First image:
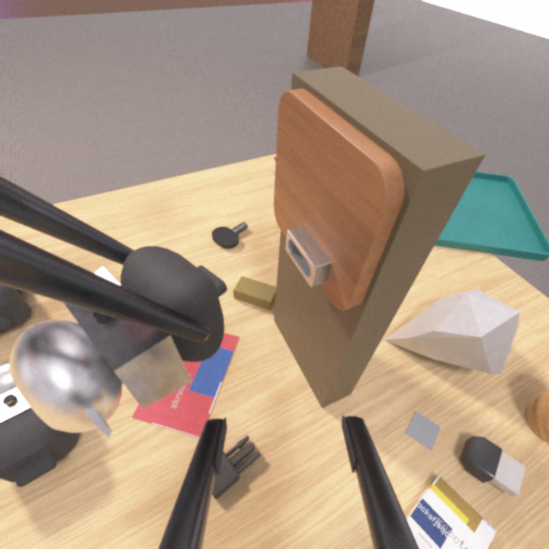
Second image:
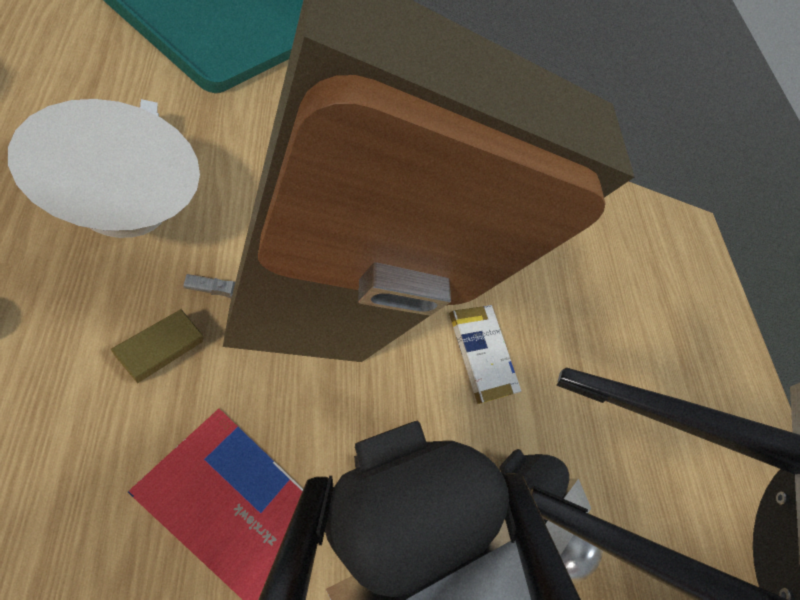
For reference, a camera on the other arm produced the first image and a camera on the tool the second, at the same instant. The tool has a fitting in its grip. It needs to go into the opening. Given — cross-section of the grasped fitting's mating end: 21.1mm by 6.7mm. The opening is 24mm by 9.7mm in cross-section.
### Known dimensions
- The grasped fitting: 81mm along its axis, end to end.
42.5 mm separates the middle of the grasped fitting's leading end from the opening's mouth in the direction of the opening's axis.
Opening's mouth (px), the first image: (298, 258)
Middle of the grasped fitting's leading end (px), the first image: (213, 277)
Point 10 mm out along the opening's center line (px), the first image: (280, 263)
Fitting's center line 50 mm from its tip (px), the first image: (115, 343)
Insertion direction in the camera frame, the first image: [0.90, -0.29, 0.31]
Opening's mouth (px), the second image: (404, 302)
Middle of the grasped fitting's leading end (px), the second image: (387, 431)
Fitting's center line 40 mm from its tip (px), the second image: (431, 574)
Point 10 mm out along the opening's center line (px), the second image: (405, 330)
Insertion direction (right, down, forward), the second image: [-0.01, -0.92, 0.40]
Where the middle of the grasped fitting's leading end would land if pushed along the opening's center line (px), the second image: (387, 301)
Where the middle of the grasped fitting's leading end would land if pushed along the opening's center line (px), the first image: (293, 252)

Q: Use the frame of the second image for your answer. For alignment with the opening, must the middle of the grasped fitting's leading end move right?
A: Yes

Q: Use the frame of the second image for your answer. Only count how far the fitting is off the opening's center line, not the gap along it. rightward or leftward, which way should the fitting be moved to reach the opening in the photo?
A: rightward

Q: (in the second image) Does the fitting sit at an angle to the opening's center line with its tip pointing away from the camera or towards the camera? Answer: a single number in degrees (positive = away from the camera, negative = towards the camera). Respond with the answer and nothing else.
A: -9

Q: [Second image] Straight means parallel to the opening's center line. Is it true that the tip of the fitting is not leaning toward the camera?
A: No

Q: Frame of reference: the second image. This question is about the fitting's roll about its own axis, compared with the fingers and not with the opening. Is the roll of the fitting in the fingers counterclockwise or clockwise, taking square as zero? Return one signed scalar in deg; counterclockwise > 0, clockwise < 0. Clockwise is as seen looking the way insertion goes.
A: -21

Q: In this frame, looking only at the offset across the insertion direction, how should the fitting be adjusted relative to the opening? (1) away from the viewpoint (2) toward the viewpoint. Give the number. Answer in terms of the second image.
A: 1

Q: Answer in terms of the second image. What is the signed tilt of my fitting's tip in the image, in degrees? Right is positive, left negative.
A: -18°

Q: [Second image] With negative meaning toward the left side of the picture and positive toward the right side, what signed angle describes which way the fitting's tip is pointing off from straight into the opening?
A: -18°

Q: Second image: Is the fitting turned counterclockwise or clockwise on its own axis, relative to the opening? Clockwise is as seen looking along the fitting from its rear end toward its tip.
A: Counterclockwise
